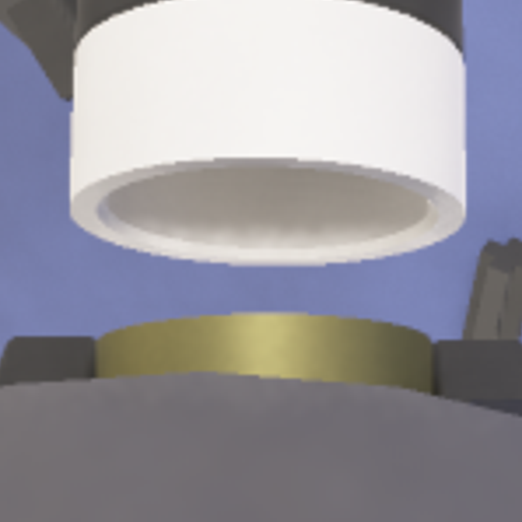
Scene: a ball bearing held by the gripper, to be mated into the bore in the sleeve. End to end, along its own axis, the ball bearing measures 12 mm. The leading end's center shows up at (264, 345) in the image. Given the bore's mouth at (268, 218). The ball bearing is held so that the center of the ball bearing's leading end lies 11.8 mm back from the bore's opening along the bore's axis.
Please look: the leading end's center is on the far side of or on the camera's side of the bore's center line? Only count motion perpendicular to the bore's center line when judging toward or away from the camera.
camera's side
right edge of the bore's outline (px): (428, 220)
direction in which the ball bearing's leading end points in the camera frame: [-0.02, -0.99, 0.17]
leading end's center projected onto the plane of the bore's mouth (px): (266, 196)
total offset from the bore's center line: 6.2 mm
